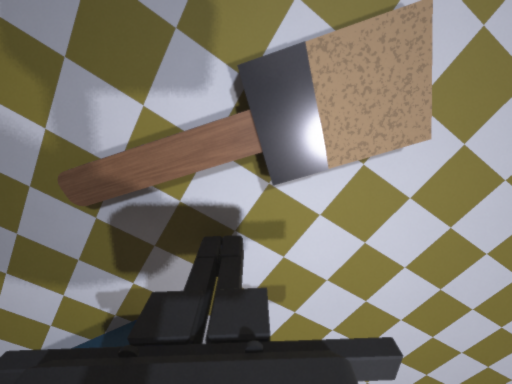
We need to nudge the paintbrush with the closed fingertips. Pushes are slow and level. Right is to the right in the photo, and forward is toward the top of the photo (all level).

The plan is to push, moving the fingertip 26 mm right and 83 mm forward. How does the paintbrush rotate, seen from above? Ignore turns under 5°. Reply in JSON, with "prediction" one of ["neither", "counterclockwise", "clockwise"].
{"prediction": "clockwise"}
